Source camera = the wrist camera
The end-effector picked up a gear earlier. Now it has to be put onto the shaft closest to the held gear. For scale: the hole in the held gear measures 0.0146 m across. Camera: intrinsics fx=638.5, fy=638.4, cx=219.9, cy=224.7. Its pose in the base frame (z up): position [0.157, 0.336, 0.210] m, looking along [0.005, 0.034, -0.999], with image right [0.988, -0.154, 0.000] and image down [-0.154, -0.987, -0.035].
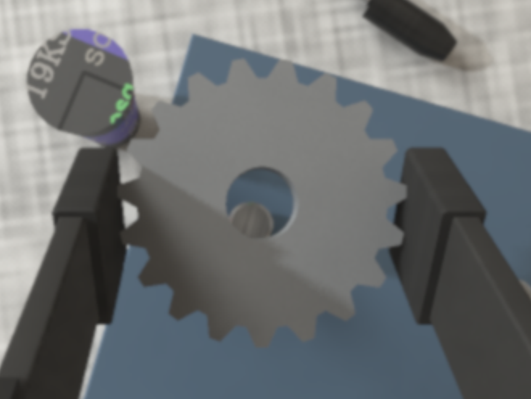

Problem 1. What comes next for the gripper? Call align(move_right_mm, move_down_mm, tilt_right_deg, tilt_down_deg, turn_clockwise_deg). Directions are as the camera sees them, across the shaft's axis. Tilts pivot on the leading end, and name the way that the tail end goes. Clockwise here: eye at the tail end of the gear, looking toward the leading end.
align(0.0, 2.8, 0, -3, 0)
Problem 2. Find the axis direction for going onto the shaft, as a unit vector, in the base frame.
[0.00, 0.00, -1.00]
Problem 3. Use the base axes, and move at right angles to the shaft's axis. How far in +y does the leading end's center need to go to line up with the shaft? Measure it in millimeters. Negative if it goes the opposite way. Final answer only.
-3
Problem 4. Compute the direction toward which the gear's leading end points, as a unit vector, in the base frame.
[0.00, 0.05, -1.00]
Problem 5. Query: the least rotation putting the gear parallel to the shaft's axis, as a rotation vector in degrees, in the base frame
[-3, 0, 0]
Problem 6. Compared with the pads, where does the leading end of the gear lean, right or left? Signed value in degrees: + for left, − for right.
0
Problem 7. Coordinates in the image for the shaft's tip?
[250, 224]
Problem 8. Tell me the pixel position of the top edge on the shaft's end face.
[250, 205]
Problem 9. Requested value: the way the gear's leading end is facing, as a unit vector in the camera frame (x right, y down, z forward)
[0.00, -0.01, 1.00]
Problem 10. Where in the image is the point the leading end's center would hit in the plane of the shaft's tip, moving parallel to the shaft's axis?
[250, 213]
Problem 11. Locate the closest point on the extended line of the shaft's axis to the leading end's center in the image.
[259, 217]
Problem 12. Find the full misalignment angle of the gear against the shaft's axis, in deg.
3°
